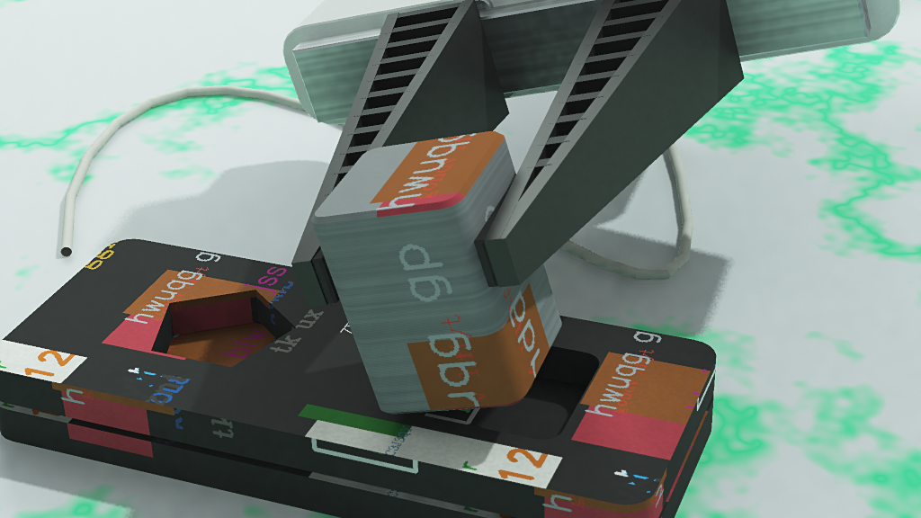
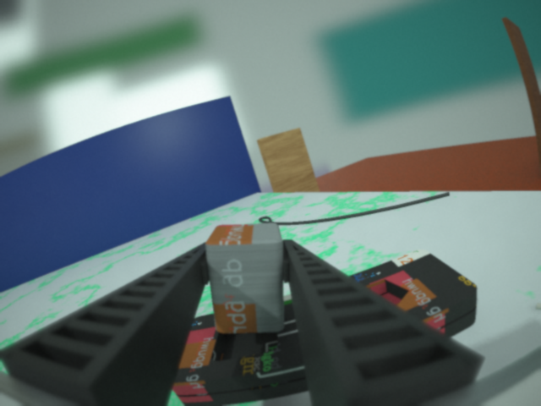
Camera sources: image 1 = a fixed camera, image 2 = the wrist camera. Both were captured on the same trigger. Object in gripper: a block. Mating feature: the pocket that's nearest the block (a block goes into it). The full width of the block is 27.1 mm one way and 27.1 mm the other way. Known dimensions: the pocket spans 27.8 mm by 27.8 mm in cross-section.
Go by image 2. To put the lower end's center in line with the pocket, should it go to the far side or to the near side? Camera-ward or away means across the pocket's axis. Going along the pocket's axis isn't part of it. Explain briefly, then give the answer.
Image 2: lower end at [250, 316], pocket at [245, 335]
Image 1: lower end at [473, 368], pocket at [505, 383]
Let g be the gap along the axis, d the offset away from image 2's camera, and s the offset to the right in image 2
s ≈ 5.3 mm
In image 2 it looks 7.1 mm out along the axis: 0.83 g + 0.56 d - 0.01 s = 7.1
In image 1 it looks 2.5 mm out along the axis: 0.82 g - 0.57 d + 0.02 s = 2.5
Solving: g = 5.8 mm, d = 4.2 mm
Answer: near side
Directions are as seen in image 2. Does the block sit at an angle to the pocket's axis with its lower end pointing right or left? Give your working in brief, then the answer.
Lower end at [250, 316]
30 mm back along its center line: [246, 251]
If it were straight, that would be at [225, 254]
The difference has a component of 20.2 px right
At about 2.53 px/mm, that's 20.2 / 2.53 = 8.0 mm
Its rear end leans asin(8.0 / 30) = 15° that way, so its lower end points left
Answer: left
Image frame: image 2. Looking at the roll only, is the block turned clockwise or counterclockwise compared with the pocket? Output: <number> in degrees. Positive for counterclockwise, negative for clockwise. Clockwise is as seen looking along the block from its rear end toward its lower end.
3
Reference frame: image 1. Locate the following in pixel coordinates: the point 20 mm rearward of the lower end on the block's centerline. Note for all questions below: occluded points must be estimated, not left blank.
[439, 268]
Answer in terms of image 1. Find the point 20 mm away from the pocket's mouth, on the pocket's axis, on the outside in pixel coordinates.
[504, 285]
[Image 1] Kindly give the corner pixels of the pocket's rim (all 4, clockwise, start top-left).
[460, 328], [604, 355], [555, 443], [402, 411]
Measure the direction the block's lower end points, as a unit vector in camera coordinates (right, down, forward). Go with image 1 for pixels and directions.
[0.29, 0.87, 0.41]
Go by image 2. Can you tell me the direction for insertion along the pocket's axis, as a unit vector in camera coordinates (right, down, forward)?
[0.31, 0.94, 0.14]
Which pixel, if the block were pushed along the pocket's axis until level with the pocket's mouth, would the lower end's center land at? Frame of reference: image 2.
[255, 326]
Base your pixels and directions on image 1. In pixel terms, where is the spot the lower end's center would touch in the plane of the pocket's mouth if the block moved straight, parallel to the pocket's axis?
[474, 396]
